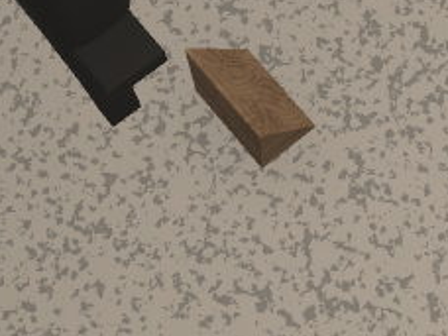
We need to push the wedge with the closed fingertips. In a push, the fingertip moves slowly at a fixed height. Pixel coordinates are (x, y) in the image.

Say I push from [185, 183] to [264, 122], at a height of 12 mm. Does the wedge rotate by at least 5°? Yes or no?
Yes
